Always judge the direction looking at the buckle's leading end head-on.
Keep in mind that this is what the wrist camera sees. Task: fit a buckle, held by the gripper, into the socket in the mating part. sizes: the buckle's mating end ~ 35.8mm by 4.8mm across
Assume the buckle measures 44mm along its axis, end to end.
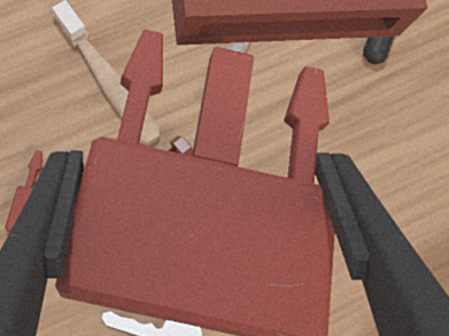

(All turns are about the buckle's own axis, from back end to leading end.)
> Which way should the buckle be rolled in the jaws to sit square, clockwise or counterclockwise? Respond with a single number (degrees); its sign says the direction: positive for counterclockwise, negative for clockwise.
-6.8
